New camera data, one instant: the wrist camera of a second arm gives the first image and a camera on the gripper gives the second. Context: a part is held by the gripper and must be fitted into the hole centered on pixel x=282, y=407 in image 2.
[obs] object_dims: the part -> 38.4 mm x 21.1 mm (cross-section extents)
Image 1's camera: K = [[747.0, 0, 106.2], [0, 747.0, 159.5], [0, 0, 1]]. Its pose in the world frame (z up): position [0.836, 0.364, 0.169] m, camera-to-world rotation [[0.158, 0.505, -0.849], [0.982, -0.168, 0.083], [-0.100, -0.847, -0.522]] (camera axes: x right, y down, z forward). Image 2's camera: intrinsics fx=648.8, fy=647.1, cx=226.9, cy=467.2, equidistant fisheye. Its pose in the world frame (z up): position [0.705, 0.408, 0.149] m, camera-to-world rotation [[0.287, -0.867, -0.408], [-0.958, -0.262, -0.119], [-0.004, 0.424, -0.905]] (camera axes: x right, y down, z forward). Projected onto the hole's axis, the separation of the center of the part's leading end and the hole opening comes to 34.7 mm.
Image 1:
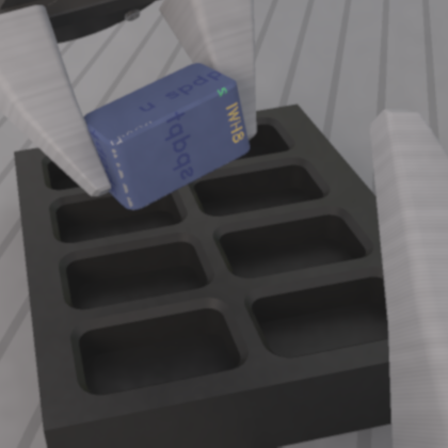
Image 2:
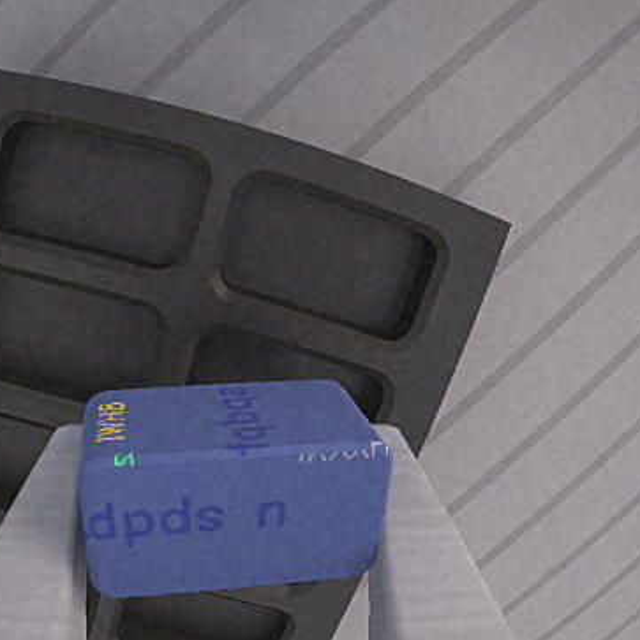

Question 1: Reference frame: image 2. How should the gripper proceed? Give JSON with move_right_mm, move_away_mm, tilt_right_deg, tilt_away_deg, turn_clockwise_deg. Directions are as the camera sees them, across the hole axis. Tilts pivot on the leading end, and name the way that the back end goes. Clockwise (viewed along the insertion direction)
{"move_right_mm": 11.7, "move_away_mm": 7.5, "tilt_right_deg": -8, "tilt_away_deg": -5, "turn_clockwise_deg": 17}
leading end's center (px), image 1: (175, 167)
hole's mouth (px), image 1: (134, 268)
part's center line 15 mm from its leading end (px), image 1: (162, 120)
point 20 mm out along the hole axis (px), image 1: (128, 214)
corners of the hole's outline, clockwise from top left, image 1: (63, 257), (190, 234), (211, 281), (72, 307)
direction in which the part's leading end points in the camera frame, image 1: [0.27, 0.82, 0.50]
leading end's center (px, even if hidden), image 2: (217, 446)
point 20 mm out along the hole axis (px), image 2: (290, 446)
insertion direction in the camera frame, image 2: [0.00, -0.42, 0.91]
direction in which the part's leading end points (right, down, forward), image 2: [-0.14, -0.49, 0.86]
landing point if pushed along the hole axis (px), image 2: (220, 378)
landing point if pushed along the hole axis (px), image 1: (181, 265)
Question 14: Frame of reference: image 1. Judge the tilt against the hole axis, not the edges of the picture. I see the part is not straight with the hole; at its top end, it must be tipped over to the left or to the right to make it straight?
It must be tipped to the right.
